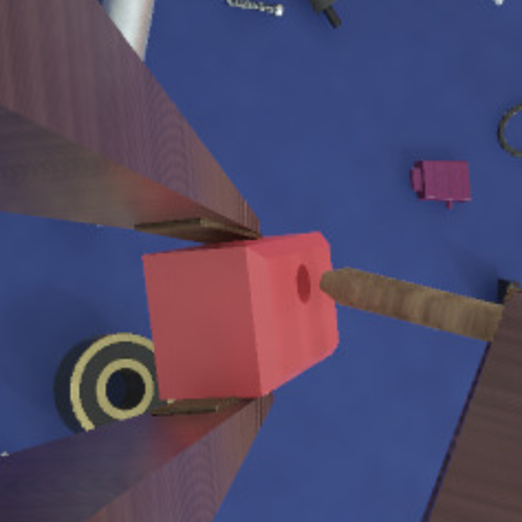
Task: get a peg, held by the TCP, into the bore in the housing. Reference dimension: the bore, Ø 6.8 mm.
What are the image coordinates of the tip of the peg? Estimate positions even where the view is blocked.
(321, 280)

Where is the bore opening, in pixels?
(303, 284)

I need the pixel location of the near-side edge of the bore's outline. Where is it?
(296, 284)

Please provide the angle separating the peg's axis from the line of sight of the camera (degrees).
81°

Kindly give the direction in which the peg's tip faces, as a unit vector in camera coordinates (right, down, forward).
[-0.96, -0.25, 0.12]

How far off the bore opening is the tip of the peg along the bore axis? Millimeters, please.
1.9 mm

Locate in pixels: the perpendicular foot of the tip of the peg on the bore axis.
(314, 283)

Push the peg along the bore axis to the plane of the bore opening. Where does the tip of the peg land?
(310, 281)

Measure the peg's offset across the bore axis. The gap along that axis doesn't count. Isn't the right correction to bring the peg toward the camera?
Yes

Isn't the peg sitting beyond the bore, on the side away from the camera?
Yes

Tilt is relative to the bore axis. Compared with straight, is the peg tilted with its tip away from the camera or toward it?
It's tilted with its tip toward the camera.

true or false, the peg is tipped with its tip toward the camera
true

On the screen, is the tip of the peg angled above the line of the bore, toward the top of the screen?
Yes
